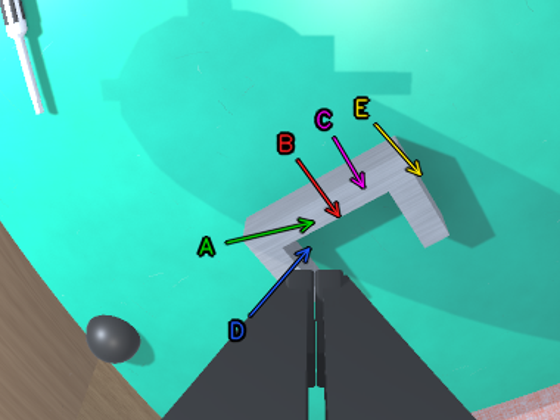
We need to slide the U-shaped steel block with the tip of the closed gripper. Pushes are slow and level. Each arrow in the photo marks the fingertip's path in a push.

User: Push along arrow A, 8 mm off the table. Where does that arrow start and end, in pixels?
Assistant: From (226, 242) to (312, 222)

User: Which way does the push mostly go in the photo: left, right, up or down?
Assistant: right

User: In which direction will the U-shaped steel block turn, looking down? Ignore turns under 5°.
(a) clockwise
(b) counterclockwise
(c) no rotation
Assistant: c
